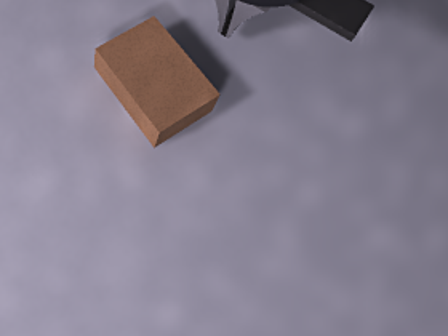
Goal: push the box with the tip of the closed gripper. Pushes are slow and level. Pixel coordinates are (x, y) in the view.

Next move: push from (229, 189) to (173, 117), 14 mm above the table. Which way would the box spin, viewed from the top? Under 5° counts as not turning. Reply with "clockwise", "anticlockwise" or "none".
none
